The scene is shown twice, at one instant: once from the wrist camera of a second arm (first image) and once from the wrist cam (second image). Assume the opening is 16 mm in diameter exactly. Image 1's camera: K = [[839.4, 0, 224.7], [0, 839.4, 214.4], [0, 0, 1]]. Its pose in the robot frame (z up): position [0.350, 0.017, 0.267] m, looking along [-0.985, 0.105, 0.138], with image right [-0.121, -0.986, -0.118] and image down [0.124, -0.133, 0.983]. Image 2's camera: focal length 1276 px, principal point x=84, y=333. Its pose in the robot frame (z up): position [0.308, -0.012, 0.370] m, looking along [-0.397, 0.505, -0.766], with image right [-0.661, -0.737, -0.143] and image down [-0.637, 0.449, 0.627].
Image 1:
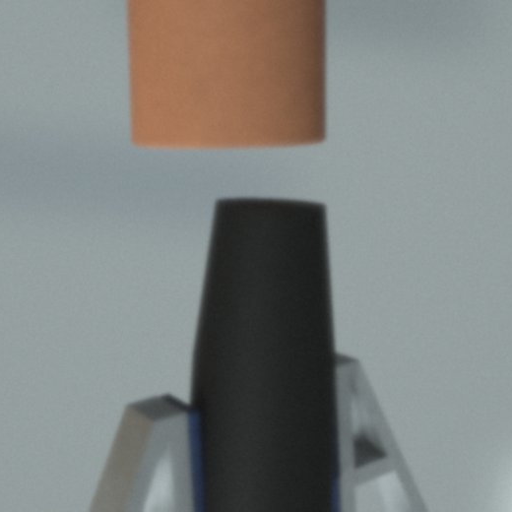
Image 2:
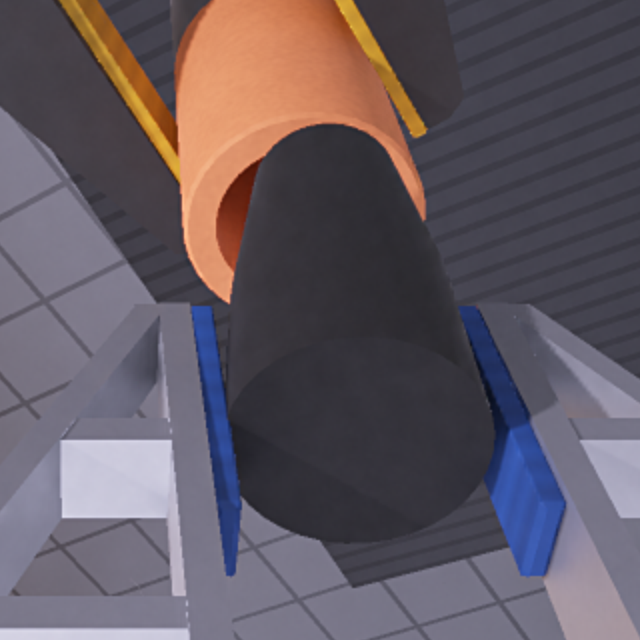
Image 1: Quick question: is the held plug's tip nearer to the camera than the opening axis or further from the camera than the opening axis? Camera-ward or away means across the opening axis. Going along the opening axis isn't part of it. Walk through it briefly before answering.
Image 1: tip at x=270, y=202, opening at x=228, y=143
Image 2: tip at x=325, y=187, opening at x=303, y=224
Let g be the gap along the axis, d the offset away from image 1's camera, and s the offset to the right in image 1
s ≈ 4.5 mm
In image 1 it looks 6.5 mm out along the axis: 1.0 g - 0.05 d = 6.5
In image 2 it looks -2.6 mm out along the axis: 0.51 g + 0.81 d - 0.3 s = -2.6
Solving: g = 6.2 mm, d = -5.5 mm
=> nearer
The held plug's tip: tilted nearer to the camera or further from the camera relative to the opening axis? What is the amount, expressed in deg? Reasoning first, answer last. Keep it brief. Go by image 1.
Tip at x=270, y=202
30 mm back along its center line: x=259, y=471
If it were straight, that would be at x=273, y=467
The difference has a component of 4.0 px nearer to the camera
At about 3.91 px/mm, that's 4.0 / 3.91 = 1.0 mm
Its back end leans asin(1.0 / 30) = 2° that way, so its tip points further from the camera
=> 2 degrees further
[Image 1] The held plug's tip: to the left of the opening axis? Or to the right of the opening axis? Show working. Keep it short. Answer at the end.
Tip at x=270, y=202, opening at x=228, y=143
Gap along the axis ≈ 6.2 mm
Pushed straight in, it lands at x=270, y=145
Its miss has a component of 41.4 px to the right
Scale that way ≈ 9.1 px/mm
Offset = 41.4 / 9.1 = 4.5 mm
=> right
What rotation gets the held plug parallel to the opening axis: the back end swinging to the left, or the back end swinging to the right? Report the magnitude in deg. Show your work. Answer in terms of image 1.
Tip at x=270, y=202
30 mm back along its center line: x=259, y=471
If it were straight, that would be at x=273, y=467
The difference has a component of 14.0 px to the left
At about 8.95 px/mm, that's 14.0 / 8.95 = 1.6 mm
Its back end leans asin(1.6 / 30) = 3° that way, so its tip points to the right
=> 3 degrees right
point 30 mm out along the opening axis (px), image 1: x=232, y=397
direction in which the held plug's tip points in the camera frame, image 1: [0.04, -0.99, -0.10]
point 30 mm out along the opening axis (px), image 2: x=348, y=432
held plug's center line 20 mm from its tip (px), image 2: x=341, y=321
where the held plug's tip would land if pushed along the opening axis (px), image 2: x=316, y=153
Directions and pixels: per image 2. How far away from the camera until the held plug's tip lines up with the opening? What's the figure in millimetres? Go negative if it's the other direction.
+6.7
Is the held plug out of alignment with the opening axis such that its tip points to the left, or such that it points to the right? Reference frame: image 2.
right
